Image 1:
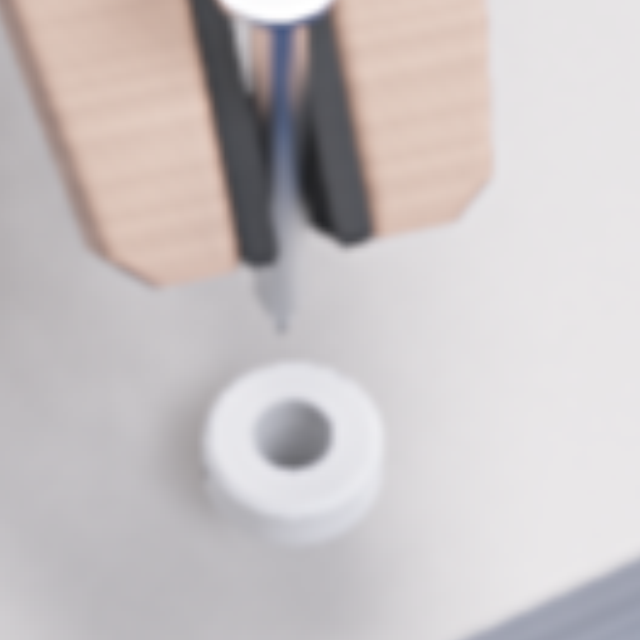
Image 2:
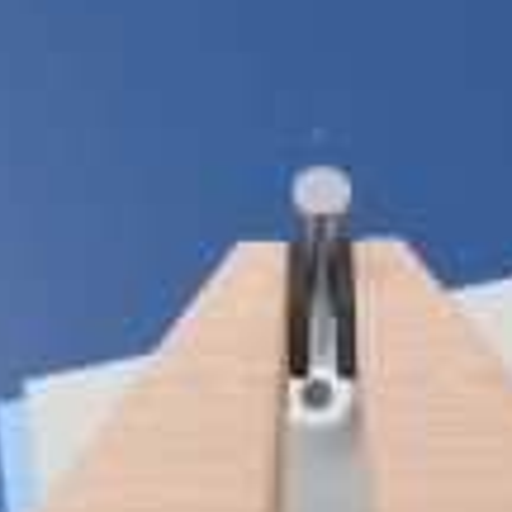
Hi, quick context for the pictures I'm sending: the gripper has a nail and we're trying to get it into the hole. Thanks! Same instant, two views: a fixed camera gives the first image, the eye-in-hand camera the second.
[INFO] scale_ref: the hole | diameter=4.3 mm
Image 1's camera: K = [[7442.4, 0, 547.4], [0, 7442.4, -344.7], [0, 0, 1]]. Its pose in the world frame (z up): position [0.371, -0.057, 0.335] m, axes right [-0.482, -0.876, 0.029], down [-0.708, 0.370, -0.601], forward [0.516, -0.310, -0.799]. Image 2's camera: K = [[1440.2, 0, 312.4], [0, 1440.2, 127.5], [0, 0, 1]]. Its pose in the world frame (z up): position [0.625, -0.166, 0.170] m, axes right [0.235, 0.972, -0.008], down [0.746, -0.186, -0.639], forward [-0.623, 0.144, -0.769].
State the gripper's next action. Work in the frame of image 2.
It's lined up and straight, so slide it straight in.
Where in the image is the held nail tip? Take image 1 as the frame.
(281, 331)
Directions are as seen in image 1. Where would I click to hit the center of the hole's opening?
(292, 434)
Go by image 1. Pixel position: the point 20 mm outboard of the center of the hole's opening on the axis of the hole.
(293, 217)
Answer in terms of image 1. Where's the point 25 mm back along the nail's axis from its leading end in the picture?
(278, 45)
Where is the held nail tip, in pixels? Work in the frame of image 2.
(320, 355)
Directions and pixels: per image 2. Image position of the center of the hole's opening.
(316, 394)
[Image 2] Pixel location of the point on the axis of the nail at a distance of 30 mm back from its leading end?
(321, 199)
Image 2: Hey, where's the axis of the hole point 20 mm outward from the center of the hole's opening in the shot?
(315, 304)
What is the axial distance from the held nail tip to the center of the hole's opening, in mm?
9.6 mm
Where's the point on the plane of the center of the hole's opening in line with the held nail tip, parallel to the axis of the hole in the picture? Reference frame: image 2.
(321, 396)
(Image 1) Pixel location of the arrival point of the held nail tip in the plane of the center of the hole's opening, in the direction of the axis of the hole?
(281, 432)
